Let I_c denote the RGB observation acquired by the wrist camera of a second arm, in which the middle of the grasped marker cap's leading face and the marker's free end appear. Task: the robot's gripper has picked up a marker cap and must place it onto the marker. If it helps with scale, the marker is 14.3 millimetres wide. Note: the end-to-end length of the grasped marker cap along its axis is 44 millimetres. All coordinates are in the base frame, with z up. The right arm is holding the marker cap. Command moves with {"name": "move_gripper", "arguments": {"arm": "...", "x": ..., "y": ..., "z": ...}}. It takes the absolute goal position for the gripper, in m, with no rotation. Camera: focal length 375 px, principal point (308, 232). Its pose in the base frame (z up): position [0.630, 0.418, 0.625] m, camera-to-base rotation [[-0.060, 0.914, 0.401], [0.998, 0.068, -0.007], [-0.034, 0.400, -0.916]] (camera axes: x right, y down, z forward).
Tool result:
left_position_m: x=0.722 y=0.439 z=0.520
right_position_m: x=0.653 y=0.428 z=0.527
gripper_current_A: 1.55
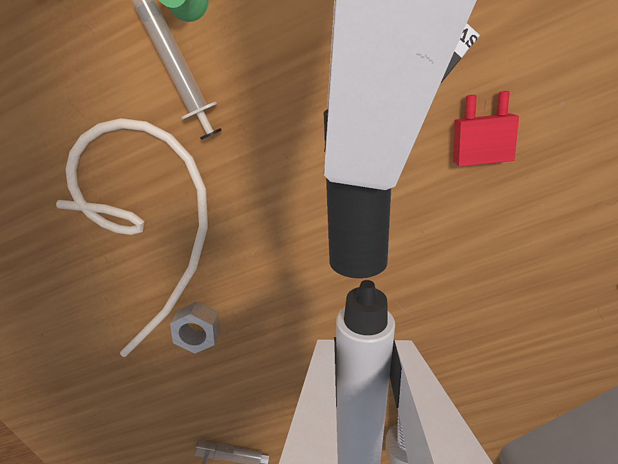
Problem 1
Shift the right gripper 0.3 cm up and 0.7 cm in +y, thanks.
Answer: {"name": "move_gripper", "arguments": {"arm": "right", "x": 0.653, "y": 0.435, "z": 0.530}}
